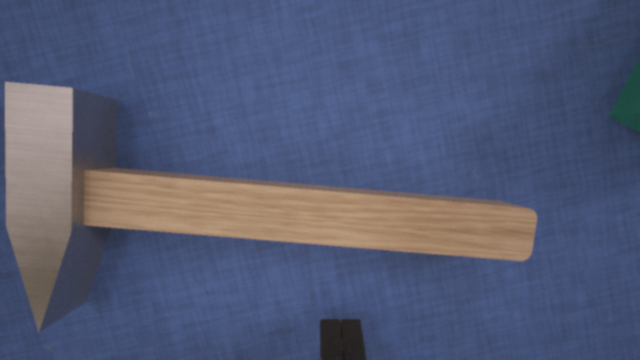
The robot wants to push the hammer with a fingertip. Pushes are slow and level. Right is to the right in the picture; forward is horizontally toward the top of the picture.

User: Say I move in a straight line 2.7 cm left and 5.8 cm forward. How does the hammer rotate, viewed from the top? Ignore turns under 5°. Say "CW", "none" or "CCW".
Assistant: CCW

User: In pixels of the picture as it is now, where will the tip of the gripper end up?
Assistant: (275, 200)

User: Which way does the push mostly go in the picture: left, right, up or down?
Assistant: up
